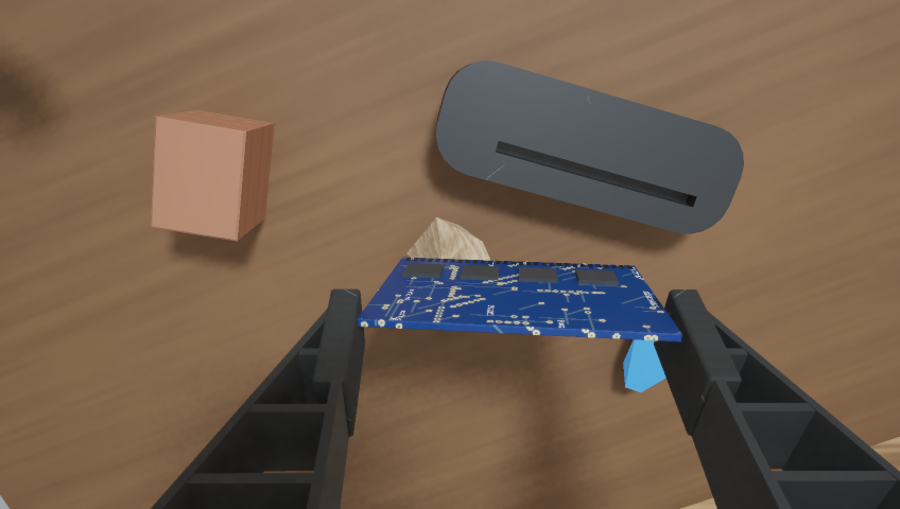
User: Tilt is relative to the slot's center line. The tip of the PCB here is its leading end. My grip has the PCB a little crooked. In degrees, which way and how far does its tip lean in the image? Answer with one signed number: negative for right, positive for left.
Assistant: -7°
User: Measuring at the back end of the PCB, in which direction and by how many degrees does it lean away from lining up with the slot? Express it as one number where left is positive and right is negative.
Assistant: +7°
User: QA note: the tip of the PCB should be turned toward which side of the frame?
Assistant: Left
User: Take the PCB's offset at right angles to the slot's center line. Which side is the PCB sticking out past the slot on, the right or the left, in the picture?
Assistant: left
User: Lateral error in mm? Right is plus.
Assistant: -27 mm
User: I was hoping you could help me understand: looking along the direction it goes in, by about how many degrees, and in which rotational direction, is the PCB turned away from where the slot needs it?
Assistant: 15° counterclockwise
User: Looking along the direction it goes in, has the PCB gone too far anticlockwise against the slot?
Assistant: Yes
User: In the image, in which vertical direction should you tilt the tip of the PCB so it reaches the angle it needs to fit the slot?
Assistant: Up
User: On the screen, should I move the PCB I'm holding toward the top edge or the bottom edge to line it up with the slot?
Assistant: top
